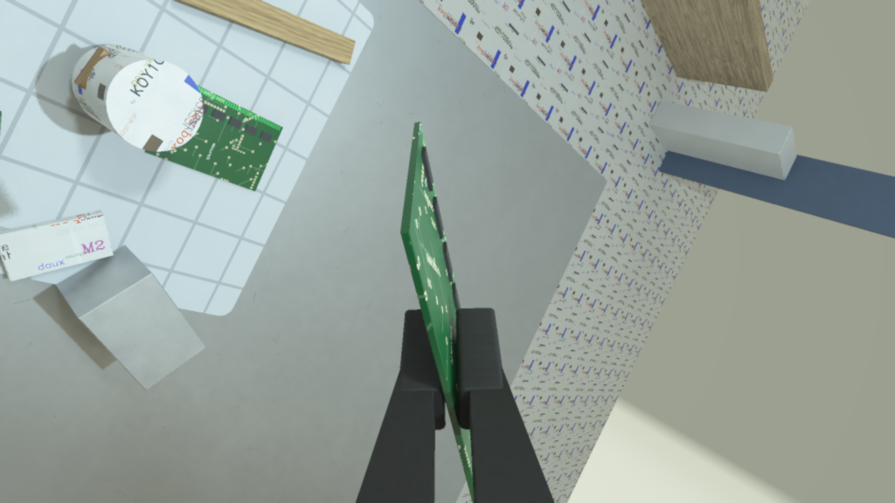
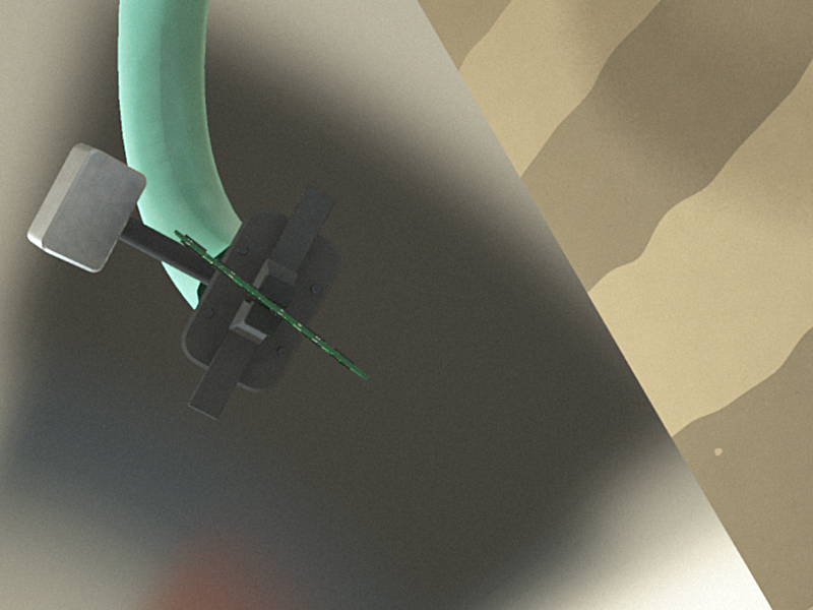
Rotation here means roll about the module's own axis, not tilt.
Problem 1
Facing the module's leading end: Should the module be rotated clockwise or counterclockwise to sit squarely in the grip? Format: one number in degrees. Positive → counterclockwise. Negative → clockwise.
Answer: 9

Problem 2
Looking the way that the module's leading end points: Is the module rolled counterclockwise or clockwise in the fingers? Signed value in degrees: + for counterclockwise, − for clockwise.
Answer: 9

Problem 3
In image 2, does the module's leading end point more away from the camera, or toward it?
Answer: toward
